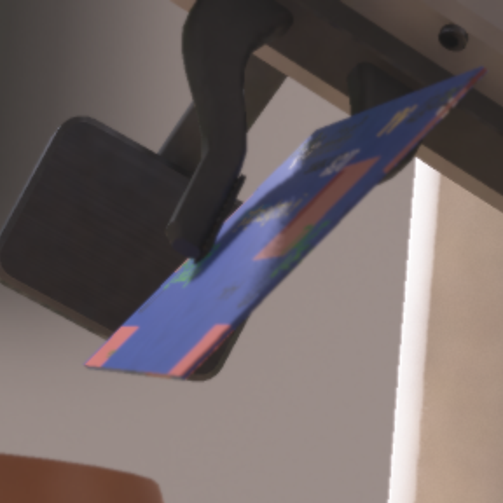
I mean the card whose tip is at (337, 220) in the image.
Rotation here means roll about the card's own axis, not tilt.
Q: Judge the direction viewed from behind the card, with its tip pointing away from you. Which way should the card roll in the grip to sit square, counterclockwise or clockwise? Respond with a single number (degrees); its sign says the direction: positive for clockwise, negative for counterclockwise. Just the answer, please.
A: +14
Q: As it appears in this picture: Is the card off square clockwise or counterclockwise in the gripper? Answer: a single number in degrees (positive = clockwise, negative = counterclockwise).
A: +14
